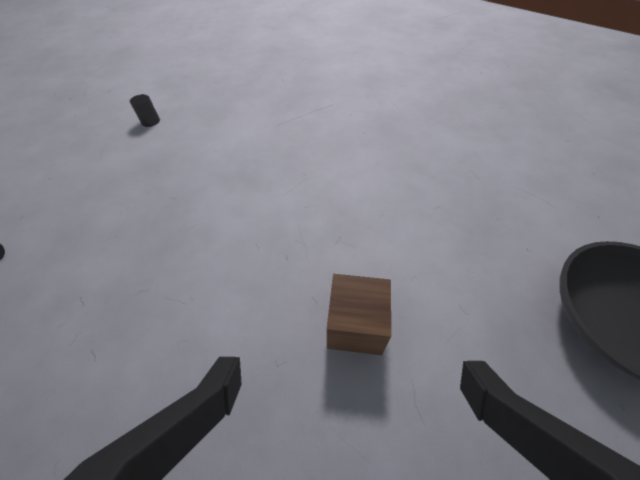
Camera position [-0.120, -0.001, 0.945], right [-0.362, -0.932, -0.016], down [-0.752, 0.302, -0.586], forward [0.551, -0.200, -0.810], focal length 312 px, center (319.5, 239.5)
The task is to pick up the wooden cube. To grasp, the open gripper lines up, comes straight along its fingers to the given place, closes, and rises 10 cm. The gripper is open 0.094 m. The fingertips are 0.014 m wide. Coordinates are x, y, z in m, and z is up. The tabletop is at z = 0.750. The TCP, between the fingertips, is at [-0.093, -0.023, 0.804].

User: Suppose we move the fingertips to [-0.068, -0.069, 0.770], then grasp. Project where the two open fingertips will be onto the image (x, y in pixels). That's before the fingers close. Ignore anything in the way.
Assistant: [319, 313] and [480, 315]

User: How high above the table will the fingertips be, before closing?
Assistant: 0.020 m

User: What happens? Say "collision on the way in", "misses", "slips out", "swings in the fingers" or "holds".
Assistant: holds
